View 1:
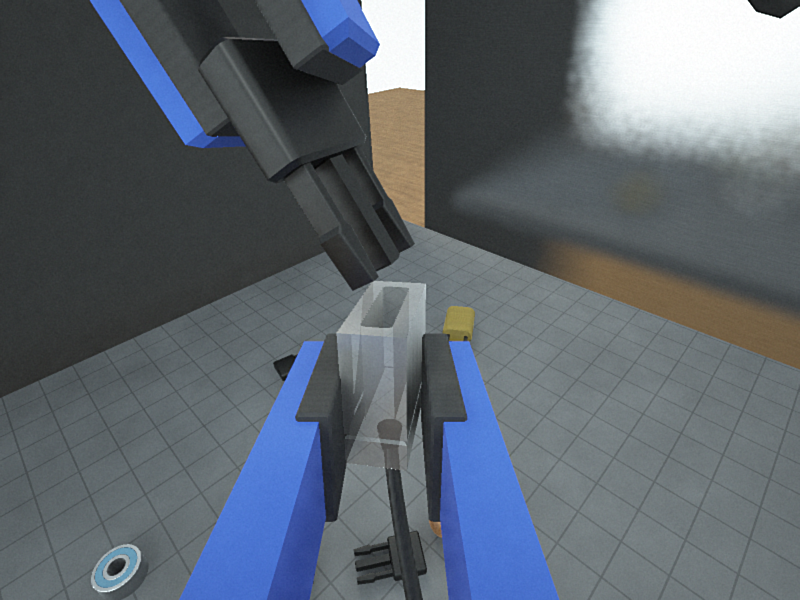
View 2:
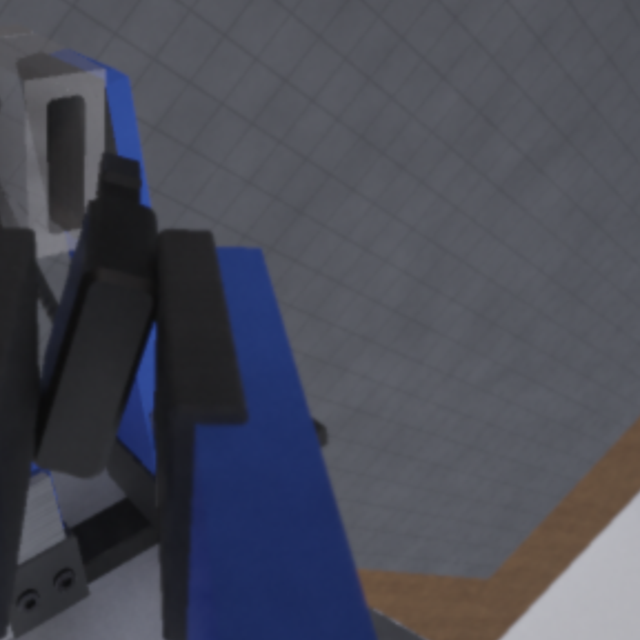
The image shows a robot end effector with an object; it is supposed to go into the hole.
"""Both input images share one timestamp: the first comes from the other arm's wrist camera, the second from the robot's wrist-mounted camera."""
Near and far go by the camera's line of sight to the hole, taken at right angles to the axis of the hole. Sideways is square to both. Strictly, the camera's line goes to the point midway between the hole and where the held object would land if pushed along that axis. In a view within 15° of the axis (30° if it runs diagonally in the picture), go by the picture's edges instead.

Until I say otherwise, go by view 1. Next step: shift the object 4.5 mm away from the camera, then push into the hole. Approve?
Not yet. Tilt the object's rear end 29° right and 9° towards the camera, pivoting on its leading end. Turn it 15° counterclockwise, as seen from its rear end. Then make that move, and guide it straight in.

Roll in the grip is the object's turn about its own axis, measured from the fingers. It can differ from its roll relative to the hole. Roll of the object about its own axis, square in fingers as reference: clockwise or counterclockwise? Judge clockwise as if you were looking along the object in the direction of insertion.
clockwise
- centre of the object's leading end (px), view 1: (385, 265)
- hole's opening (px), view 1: (387, 305)
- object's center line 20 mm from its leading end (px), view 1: (333, 176)
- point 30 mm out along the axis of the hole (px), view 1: (384, 162)
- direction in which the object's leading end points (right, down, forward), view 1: [0.50, 0.84, 0.22]
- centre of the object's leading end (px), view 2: (103, 215)
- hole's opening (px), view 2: (66, 166)
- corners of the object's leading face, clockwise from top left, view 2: (102, 150), (140, 161), (104, 277), (68, 268)
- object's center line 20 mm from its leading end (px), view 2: (99, 276)
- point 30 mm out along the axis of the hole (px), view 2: (169, 242)
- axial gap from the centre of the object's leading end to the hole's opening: 10.5 mm
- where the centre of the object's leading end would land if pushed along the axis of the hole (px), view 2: (71, 190)
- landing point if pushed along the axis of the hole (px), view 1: (386, 313)
